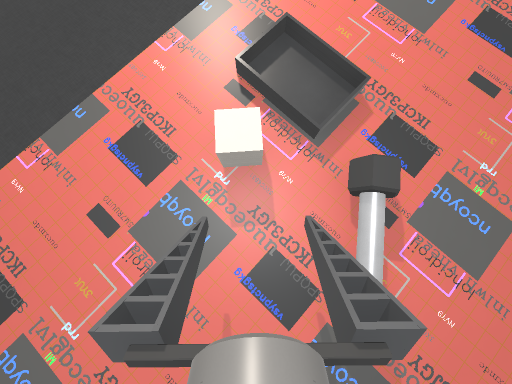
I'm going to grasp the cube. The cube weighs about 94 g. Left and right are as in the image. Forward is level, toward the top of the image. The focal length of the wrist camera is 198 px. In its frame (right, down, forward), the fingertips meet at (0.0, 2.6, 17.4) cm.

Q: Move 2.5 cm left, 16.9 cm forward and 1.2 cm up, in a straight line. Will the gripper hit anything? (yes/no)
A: no
